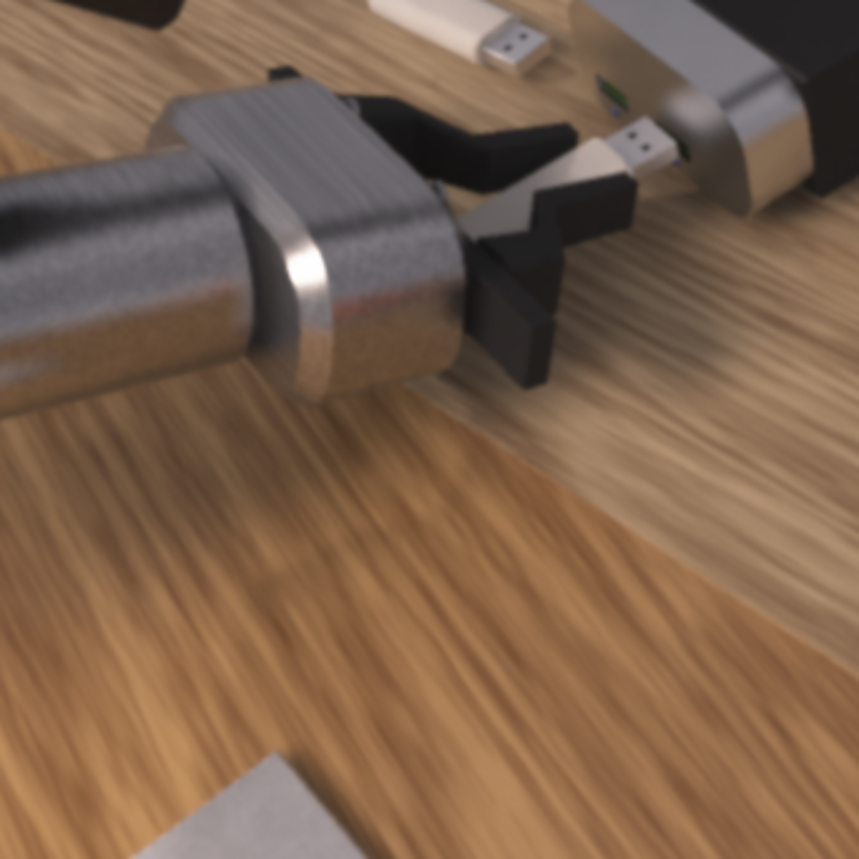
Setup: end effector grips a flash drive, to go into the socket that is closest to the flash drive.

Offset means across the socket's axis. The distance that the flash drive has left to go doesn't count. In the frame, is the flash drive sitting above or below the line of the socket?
Above

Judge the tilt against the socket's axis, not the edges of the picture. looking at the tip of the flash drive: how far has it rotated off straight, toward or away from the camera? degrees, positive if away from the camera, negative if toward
-4°

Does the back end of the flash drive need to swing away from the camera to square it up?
No
